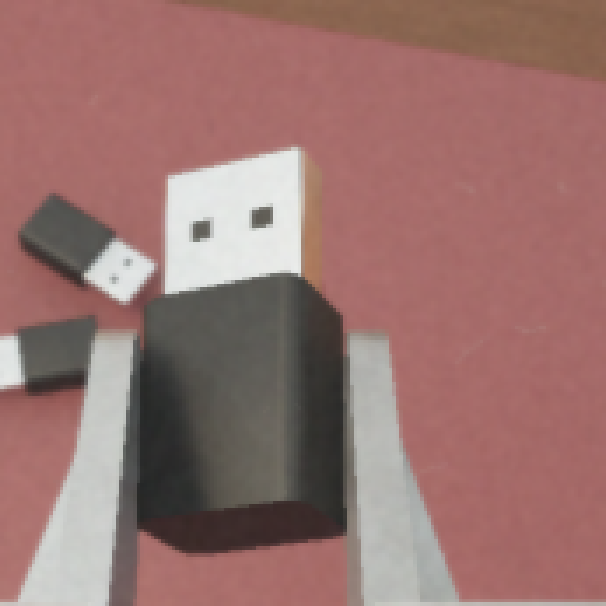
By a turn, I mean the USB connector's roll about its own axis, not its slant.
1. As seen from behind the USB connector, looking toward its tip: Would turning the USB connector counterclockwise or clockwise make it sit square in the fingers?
clockwise

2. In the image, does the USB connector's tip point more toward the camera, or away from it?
away
